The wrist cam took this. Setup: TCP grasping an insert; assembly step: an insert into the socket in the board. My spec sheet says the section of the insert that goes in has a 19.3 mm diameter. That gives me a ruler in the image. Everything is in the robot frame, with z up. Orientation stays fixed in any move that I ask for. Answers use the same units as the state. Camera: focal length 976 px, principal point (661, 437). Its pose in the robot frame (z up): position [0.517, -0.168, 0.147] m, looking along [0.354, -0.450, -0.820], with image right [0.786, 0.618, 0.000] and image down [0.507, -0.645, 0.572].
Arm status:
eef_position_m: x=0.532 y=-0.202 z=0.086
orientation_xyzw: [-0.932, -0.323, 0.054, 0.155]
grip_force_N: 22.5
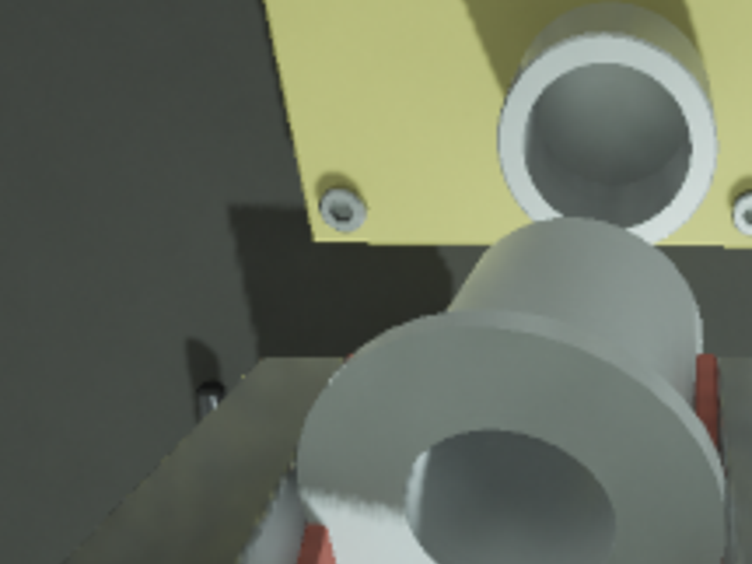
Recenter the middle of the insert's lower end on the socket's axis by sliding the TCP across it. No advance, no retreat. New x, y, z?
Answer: x=0.532 y=-0.202 z=0.086
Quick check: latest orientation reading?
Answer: [-0.932, -0.323, 0.054, 0.155]
